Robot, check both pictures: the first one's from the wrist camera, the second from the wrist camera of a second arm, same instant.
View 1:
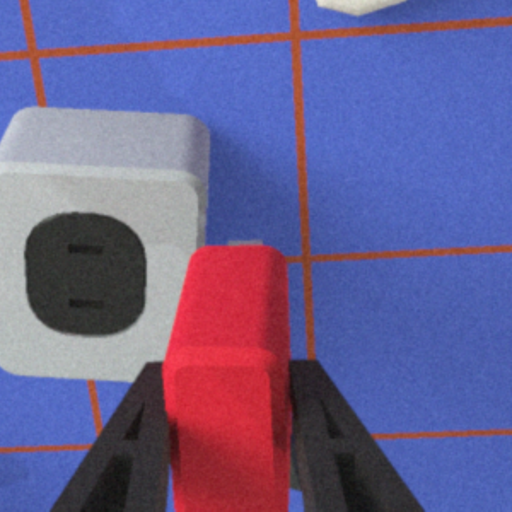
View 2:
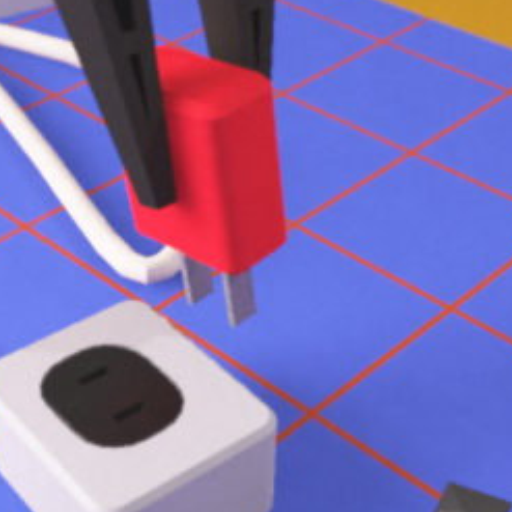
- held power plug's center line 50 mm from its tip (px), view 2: (184, 73)
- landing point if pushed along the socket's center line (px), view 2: (222, 318)
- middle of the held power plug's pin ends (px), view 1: (247, 273)
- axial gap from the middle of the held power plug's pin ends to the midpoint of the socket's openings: 2.5 mm

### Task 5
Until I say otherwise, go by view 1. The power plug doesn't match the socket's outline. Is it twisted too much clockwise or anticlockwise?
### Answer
anticlockwise

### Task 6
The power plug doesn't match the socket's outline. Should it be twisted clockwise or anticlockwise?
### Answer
clockwise
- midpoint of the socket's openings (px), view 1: (85, 277)
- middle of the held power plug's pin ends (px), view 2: (222, 309)
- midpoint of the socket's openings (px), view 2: (111, 393)

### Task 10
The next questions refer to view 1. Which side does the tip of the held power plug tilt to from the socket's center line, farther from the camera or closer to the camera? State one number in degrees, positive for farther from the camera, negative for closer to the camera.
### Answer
6

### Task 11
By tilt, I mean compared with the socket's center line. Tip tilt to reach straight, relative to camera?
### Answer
6° toward the camera.
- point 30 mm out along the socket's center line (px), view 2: (96, 266)
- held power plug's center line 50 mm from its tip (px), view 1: (225, 449)

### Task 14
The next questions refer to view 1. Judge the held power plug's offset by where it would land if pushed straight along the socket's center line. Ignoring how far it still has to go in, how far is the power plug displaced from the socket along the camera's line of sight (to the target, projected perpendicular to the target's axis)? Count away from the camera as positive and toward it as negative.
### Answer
-7.1 mm

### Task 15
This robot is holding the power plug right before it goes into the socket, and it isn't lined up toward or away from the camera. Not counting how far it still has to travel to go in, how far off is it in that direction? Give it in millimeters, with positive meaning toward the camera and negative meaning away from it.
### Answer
+7.1 mm

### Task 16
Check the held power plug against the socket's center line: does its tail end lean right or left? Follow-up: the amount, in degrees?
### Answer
left, 5 degrees

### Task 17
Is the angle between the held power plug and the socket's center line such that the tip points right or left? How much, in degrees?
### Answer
right, 5 degrees
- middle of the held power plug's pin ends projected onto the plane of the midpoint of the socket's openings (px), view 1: (247, 265)
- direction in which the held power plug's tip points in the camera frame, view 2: [0.14, 0.70, 0.70]
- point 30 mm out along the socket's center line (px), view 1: (58, 385)
